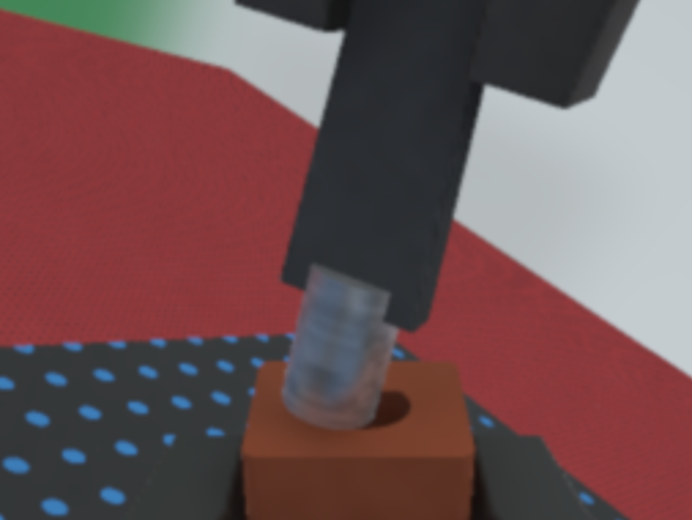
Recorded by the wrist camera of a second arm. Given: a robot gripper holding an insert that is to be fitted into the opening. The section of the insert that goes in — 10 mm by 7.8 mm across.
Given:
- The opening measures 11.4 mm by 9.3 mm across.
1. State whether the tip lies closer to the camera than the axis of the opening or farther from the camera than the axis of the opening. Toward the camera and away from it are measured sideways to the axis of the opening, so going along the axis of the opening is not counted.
Closer
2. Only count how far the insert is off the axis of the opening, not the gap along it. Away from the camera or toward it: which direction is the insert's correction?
Away from the camera.
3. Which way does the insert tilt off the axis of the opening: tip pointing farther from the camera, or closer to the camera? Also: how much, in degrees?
1° farther
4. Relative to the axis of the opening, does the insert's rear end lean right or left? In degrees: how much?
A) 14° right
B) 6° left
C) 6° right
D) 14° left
A
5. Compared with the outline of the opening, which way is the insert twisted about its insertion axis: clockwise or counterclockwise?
It's twisted clockwise.
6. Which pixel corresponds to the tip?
(327, 406)
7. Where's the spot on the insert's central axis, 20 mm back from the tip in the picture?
(374, 221)
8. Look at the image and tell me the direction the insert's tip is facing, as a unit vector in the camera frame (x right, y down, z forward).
[-0.24, 0.82, 0.53]
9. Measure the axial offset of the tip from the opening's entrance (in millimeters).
1
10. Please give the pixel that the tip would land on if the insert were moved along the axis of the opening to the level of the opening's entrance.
(327, 416)
